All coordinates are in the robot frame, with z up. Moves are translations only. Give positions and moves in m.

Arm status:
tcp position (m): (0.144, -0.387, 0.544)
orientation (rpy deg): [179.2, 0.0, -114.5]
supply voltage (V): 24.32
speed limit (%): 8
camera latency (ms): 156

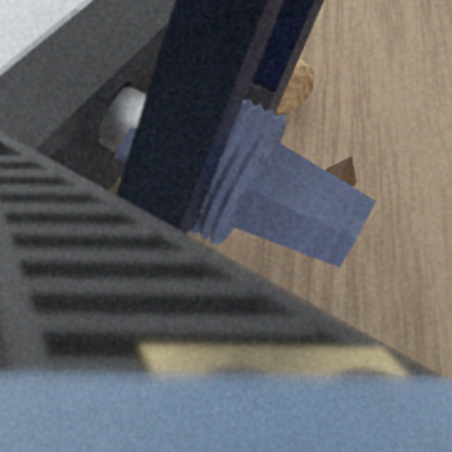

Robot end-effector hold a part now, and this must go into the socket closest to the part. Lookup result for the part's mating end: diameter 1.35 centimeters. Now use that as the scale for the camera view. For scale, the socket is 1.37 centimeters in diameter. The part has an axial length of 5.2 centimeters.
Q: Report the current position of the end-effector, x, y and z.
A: (0.144, -0.387, 0.544)
